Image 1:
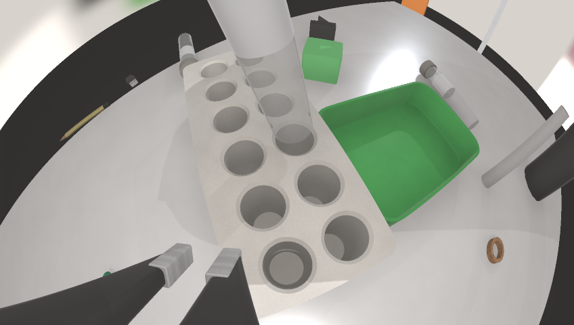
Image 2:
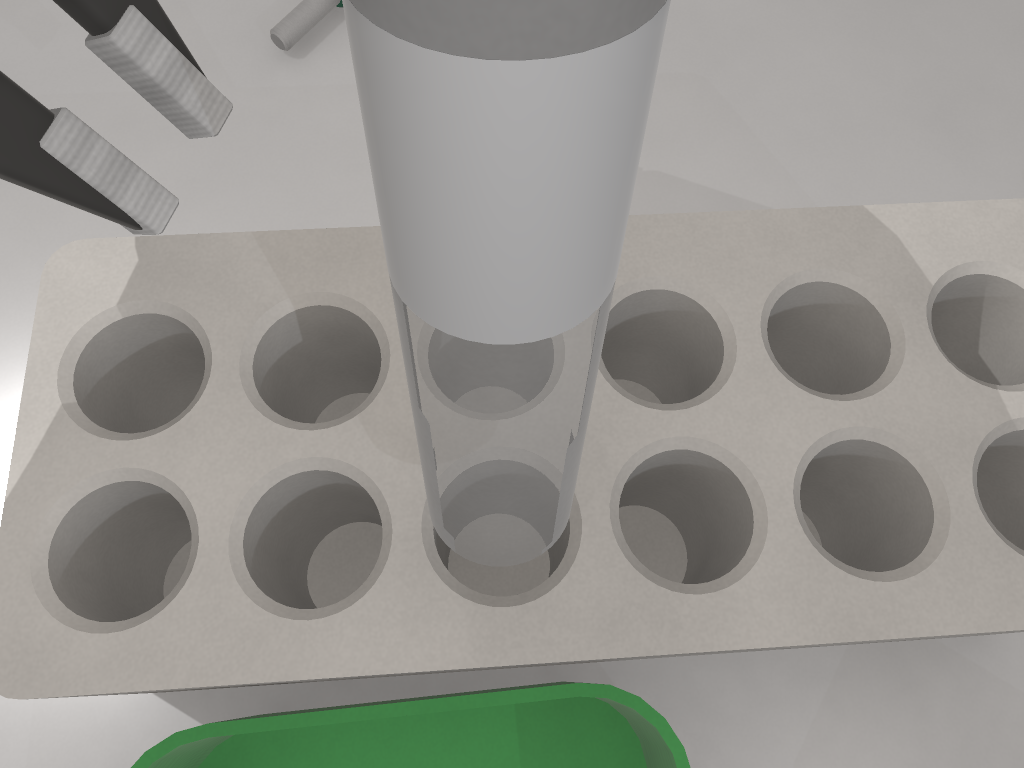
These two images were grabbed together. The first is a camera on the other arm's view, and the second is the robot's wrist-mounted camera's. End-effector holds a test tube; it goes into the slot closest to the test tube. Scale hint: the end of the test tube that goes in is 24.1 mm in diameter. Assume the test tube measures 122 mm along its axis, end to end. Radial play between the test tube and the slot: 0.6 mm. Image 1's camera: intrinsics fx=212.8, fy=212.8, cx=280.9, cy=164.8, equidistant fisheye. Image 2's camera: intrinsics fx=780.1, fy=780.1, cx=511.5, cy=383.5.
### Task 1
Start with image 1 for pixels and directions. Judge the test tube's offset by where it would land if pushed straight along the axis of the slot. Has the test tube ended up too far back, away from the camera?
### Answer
No

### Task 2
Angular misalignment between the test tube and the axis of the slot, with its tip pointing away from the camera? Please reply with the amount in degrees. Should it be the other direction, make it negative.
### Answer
5

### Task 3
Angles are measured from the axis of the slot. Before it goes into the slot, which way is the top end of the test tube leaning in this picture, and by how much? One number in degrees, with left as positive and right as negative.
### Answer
12°

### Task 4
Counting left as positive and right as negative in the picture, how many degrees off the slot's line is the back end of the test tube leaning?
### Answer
12°

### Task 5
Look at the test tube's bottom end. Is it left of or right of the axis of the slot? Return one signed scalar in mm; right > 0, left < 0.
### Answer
-1.6

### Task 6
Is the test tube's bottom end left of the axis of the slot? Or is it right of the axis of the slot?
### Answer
Left

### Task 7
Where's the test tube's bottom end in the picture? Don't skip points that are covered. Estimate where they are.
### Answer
[292, 126]

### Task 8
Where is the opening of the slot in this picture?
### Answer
[294, 136]

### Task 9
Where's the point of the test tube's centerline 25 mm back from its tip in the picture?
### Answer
[283, 98]

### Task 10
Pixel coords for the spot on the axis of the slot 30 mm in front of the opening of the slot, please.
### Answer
[296, 102]

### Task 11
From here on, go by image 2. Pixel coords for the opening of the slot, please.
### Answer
[501, 524]

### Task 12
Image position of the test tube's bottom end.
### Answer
[500, 500]

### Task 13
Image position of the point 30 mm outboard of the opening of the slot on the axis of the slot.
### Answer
[504, 486]

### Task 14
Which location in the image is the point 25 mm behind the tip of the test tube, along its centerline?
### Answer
[500, 424]

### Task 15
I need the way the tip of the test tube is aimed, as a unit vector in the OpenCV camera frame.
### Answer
[-0.02, 0.55, 0.83]

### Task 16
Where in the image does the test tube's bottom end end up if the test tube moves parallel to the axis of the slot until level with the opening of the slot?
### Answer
[499, 513]

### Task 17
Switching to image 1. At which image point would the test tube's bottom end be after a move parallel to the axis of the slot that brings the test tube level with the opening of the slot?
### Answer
[292, 138]
